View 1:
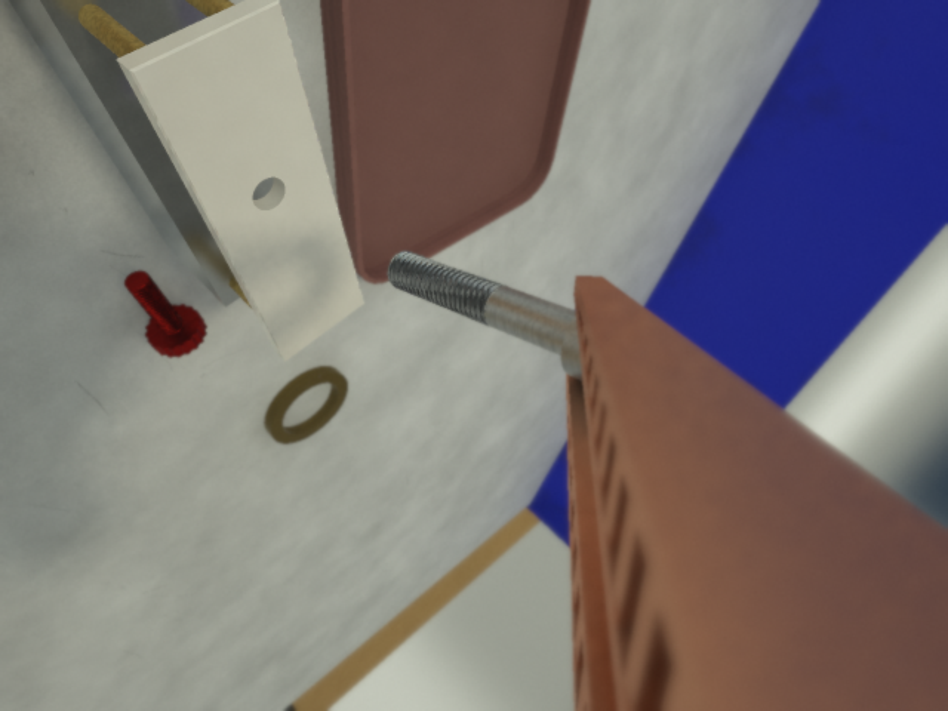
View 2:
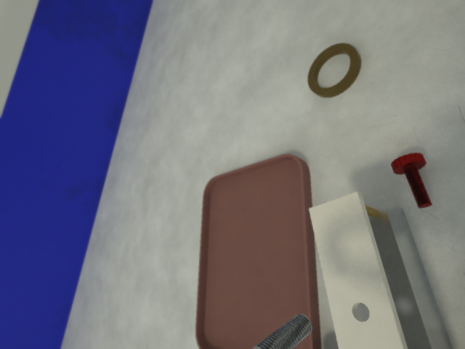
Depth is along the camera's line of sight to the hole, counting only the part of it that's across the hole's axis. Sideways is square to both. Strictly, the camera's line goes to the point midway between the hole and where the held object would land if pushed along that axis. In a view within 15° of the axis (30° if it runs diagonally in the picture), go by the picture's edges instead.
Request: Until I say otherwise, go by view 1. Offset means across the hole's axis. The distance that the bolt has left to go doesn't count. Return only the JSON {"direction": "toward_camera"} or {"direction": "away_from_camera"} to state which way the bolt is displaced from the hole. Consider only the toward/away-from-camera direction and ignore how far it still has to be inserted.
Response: {"direction": "away_from_camera"}

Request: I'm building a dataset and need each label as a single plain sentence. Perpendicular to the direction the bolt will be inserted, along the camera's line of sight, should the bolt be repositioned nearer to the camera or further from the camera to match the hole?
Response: It should be repositioned nearer to the camera.

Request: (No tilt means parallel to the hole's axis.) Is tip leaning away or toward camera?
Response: away

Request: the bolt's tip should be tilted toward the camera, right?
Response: yes

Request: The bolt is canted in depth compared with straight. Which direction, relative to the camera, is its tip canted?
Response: Away from the camera

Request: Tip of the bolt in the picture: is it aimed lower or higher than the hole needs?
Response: lower

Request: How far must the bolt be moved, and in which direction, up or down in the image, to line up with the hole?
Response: 6.0 mm down

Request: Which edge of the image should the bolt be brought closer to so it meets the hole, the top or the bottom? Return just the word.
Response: bottom
